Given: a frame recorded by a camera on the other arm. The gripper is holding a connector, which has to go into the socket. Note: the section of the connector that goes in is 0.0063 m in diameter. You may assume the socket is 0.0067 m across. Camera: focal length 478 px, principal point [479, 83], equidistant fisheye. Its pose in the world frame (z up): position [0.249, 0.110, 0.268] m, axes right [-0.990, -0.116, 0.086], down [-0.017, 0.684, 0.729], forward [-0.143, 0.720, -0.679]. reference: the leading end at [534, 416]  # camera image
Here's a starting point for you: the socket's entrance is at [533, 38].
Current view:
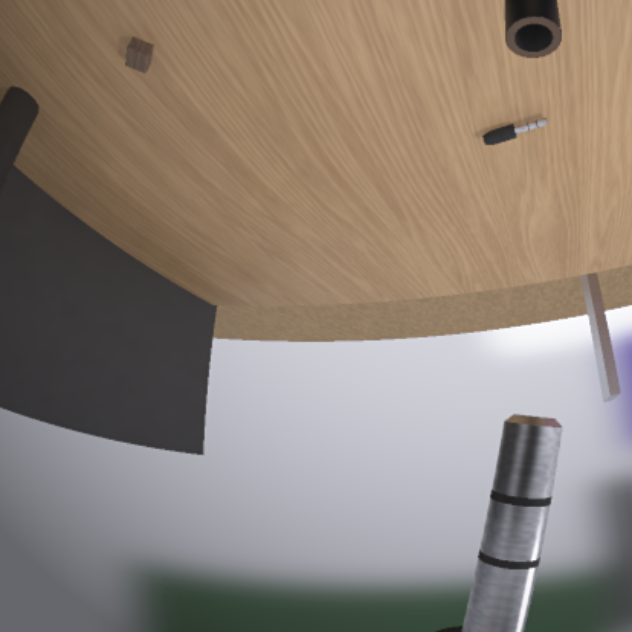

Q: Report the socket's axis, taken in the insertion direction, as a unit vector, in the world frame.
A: [-0.11, -0.04, -0.99]
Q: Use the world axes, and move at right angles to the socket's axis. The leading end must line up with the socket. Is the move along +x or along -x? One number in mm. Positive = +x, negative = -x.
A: -1.5
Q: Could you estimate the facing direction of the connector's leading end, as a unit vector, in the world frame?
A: [-0.24, -0.11, -0.96]
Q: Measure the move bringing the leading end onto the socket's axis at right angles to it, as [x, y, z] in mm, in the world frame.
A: [-1.5, -0.1, 0.2]
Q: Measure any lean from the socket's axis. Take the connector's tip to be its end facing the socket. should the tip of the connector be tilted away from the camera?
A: yes
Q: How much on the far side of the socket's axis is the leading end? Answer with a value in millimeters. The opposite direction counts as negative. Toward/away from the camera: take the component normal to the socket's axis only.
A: -0.2
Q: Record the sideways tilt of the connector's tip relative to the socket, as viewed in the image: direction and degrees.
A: Right, 8°
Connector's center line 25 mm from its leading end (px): [496, 615]
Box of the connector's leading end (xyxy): [514, 413, 555, 418]
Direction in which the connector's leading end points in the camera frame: [0.17, -0.78, 0.61]
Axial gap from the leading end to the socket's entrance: 57.8 mm
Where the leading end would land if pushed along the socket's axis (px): [524, 37]
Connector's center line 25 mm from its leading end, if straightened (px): [530, 620]
